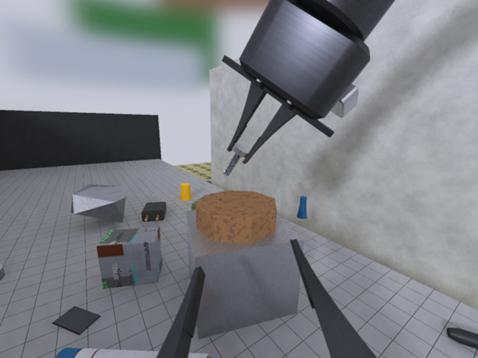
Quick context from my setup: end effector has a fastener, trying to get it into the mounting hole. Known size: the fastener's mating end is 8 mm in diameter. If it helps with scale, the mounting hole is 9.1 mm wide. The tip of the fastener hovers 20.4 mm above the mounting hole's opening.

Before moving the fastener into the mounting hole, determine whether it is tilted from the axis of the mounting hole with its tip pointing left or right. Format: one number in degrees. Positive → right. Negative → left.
-29

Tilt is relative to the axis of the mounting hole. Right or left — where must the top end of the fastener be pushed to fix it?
It must be pushed to the left.

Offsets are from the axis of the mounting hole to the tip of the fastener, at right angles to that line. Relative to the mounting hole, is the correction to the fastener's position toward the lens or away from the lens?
Toward the lens

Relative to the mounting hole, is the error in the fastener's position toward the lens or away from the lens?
Away from the lens

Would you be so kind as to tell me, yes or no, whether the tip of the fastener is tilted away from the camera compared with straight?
Yes

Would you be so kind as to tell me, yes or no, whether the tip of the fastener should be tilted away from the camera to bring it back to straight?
No

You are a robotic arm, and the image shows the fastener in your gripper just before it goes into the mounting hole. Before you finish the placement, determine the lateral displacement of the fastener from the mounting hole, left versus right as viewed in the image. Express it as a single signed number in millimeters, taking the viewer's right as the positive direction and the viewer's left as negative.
+3 mm

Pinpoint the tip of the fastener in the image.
(225, 173)

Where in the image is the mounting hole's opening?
(223, 199)

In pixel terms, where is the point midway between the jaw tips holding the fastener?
(236, 156)

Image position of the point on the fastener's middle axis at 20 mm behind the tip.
(234, 160)

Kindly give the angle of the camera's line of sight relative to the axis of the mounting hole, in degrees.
71

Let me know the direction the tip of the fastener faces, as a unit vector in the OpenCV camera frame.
[-0.51, 0.74, 0.44]

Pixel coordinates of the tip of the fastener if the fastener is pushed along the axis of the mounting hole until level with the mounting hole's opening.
(225, 190)

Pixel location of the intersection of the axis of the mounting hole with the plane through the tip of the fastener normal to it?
(223, 180)
